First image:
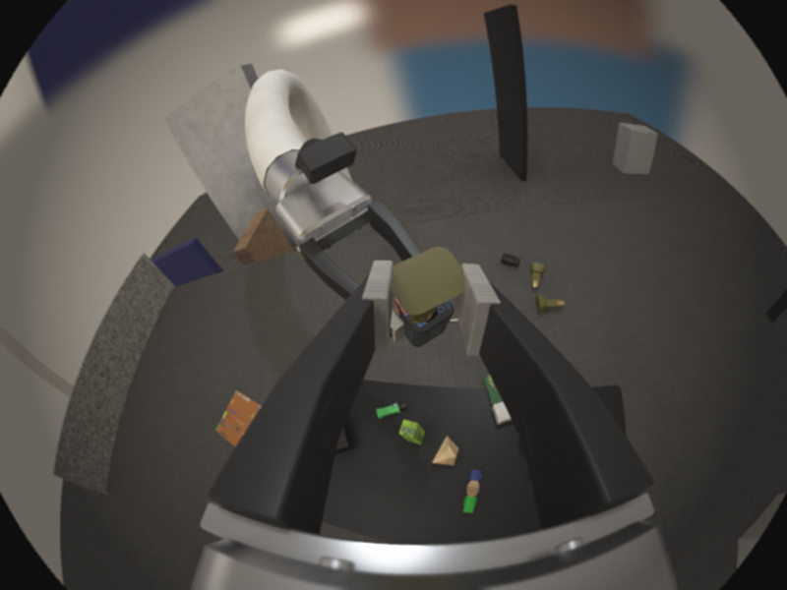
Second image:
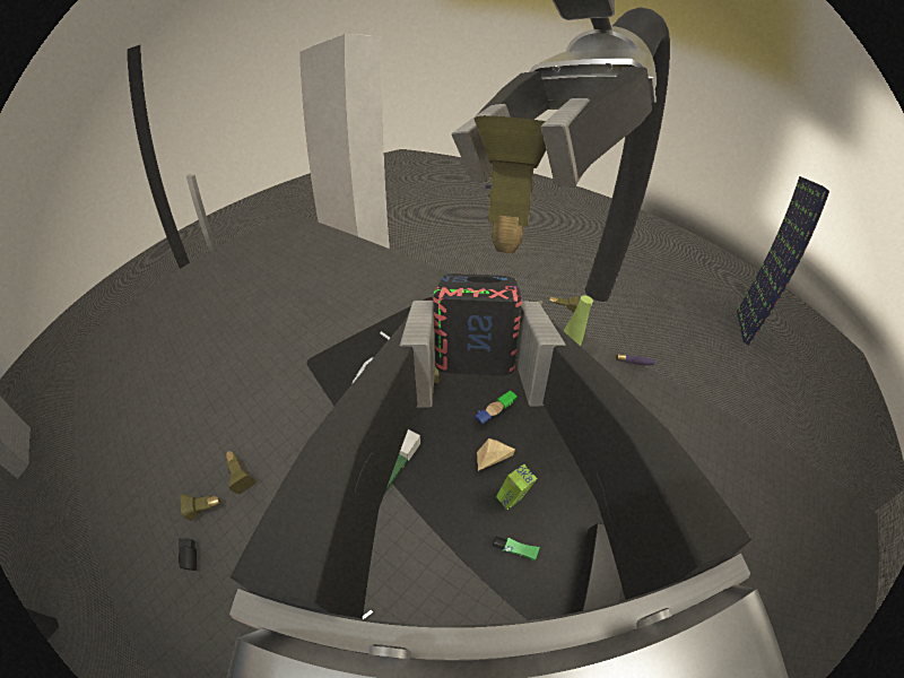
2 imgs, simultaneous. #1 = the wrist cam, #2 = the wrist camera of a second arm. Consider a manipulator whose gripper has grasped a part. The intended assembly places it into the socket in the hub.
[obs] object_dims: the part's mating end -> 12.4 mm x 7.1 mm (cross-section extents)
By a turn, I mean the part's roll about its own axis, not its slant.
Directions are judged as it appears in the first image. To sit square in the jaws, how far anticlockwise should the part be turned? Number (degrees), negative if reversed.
-30

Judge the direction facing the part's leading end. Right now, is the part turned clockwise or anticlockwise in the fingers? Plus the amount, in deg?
Clockwise, 30 degrees

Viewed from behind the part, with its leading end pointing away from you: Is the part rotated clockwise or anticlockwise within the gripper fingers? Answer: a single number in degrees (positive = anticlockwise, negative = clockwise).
30
